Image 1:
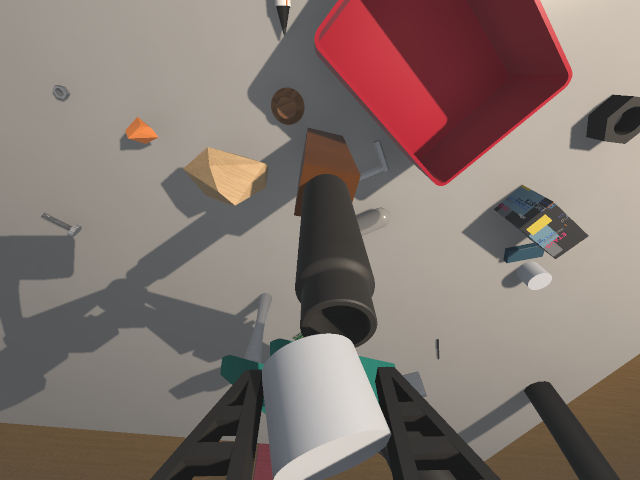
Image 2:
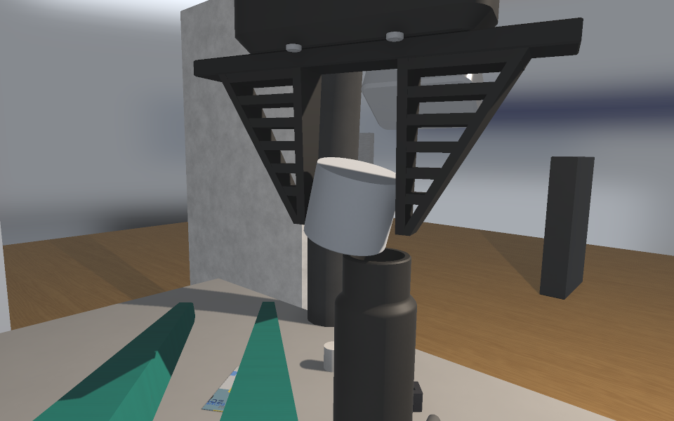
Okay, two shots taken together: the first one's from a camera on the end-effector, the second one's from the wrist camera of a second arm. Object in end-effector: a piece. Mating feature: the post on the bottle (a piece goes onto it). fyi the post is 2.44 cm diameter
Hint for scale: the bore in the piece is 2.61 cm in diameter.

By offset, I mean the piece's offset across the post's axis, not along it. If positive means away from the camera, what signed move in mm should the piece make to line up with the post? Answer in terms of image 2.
+3.2 mm
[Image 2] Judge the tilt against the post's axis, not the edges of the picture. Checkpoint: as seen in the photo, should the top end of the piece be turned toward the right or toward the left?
left
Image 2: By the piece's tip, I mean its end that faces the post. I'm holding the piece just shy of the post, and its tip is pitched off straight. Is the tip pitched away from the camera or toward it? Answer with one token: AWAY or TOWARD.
AWAY
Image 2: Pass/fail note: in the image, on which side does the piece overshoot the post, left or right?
Left
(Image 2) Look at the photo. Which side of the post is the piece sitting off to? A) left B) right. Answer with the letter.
A
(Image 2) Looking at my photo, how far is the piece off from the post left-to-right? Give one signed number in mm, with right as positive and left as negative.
-11.5 mm
